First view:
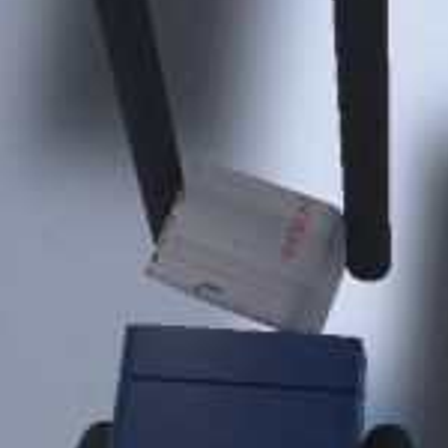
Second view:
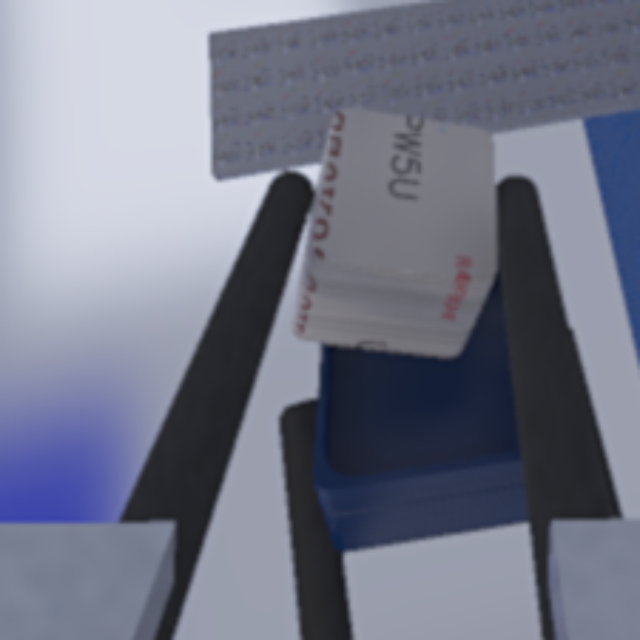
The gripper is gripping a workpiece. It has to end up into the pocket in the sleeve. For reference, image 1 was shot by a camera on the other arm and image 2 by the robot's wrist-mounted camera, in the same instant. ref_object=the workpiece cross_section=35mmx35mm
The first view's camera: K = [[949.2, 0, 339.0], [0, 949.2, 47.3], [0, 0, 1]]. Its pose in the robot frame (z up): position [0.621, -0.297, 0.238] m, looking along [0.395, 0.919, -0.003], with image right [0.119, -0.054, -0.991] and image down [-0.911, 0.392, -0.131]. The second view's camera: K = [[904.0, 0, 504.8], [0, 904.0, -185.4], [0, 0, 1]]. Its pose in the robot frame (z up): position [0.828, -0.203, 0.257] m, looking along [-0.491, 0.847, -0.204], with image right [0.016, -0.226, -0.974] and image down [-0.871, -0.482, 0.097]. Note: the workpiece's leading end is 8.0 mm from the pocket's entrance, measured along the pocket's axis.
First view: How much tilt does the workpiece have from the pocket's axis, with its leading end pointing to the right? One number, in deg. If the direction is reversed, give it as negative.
-17
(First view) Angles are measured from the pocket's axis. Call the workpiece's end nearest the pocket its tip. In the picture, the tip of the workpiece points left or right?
left
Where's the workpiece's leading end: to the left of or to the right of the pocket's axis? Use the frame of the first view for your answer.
left
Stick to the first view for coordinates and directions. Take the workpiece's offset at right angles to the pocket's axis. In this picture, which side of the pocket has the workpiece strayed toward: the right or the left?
It has strayed toward the left.
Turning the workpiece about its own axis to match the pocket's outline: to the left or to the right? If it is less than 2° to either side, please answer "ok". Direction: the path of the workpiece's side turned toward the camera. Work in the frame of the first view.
right
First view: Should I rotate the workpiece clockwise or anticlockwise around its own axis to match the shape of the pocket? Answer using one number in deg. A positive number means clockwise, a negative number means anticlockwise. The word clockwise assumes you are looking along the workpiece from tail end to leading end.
-5
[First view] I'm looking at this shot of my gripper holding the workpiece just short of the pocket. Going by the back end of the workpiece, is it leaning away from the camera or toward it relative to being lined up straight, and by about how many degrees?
Toward the camera, 5°
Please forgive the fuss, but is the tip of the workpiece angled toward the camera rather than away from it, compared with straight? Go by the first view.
No
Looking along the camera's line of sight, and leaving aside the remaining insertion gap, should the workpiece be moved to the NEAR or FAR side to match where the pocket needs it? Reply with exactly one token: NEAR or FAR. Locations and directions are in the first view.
NEAR
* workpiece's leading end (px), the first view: (234, 311)
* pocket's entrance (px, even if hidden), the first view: (256, 343)
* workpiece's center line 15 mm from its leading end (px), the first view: (260, 247)
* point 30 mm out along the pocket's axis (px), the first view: (269, 198)
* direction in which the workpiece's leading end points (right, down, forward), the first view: [-0.35, 0.88, -0.31]
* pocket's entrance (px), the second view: (427, 353)
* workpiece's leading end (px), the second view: (384, 266)
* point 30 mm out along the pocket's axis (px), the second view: (414, 263)
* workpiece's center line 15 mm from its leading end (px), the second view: (399, 223)
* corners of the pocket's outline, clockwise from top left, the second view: (331, 274), (513, 248), (542, 447), (321, 482)
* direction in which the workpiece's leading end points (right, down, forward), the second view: [-0.26, 0.83, 0.49]
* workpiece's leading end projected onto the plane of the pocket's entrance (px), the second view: (388, 288)
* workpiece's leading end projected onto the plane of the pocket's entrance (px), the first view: (230, 348)
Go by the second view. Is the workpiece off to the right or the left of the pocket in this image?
The left
